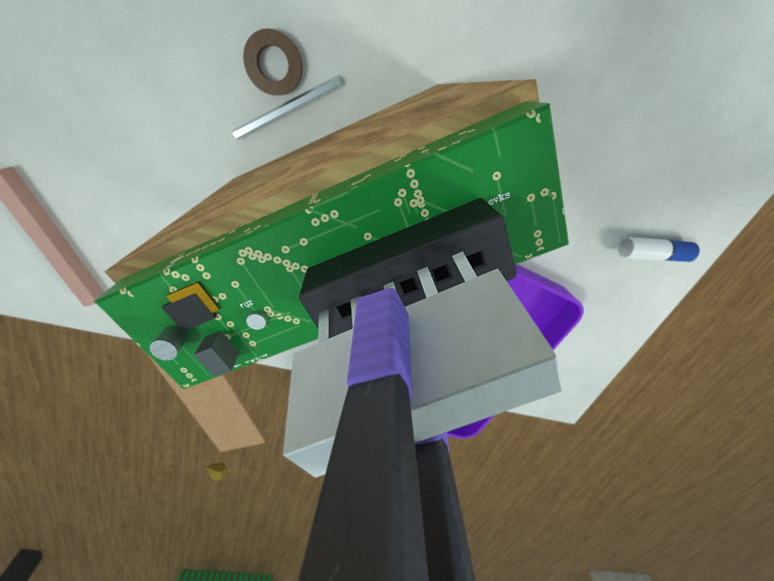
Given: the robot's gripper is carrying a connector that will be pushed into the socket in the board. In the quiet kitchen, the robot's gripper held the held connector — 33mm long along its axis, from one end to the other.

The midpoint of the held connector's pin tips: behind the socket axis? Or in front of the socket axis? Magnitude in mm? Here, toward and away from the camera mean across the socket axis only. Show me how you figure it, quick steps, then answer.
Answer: Leading end at [390, 287], socket at [408, 287]
Gap along the axis ≈ 2.5 mm
Pushed straight in, it lands at [389, 281]
Its miss has a component of 9.1 px toward the viewer
Scale that way ≈ 3.81 px/mm
Offset = 9.1 / 3.81 = 2.4 mm
=> In front, 2.4 mm
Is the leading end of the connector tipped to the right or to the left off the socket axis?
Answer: Left
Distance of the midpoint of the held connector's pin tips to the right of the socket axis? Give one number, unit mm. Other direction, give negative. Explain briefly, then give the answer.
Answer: Leading end at [390, 287], socket at [408, 287]
Gap along the axis ≈ 2.5 mm
Pushed straight in, it lands at [389, 281]
Its miss has a component of 17.6 px to the left
Scale that way ≈ 4.39 px/mm
Offset = 17.6 / 4.39 = 4.0 mm
=> -4.0
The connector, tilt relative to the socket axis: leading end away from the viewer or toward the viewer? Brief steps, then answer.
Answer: If it were straight, the connector would be seen about 30° from end-on
It's seen about 38° from end-on
Its back end leans 38 - 30 = 8° away from the viewer, so its leading end points toward the viewer
=> Toward
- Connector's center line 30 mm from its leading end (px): [417, 406]
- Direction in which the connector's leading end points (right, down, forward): [-0.13, -0.61, 0.78]
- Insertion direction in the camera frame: [-0.07, -0.50, 0.86]
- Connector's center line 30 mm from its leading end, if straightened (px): [406, 389]
